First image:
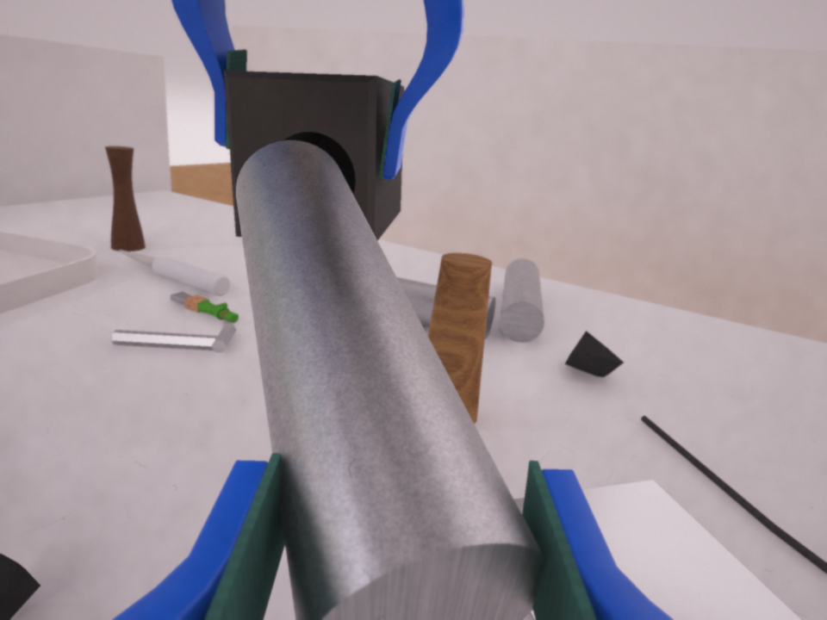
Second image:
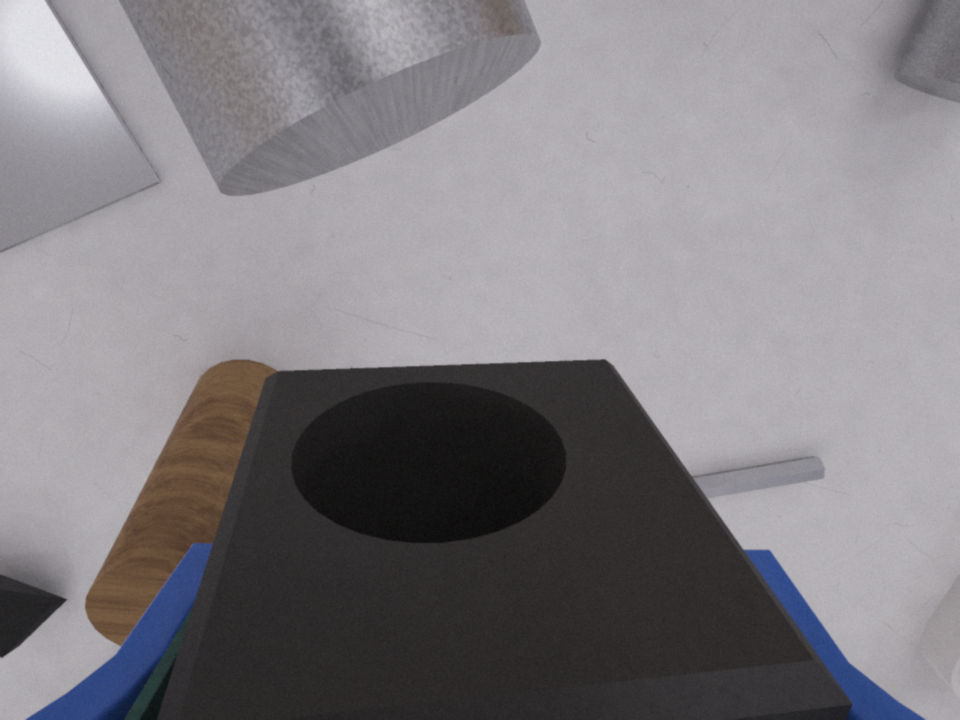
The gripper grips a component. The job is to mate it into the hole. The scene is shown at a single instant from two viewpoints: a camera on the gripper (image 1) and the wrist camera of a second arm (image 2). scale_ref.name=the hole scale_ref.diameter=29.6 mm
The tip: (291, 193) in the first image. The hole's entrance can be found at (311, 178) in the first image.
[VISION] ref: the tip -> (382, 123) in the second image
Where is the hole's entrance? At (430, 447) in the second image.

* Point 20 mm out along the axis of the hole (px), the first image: (292, 185)
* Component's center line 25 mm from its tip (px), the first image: (306, 236)
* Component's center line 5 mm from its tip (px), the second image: (356, 65)
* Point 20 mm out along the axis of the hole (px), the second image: (430, 273)
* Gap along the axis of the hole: 33.5 mm
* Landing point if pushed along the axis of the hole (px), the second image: (393, 449)
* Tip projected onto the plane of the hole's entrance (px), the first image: (323, 179)

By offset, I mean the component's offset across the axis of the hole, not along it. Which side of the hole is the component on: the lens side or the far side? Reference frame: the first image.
the lens side

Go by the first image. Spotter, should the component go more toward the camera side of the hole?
No

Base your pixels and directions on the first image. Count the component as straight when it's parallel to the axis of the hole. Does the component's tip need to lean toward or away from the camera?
It needs to lean toward the camera.

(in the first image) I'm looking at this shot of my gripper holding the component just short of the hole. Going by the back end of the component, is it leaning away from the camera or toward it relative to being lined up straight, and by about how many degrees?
Toward the camera, 17°

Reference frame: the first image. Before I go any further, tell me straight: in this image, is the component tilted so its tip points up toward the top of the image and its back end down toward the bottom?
Yes
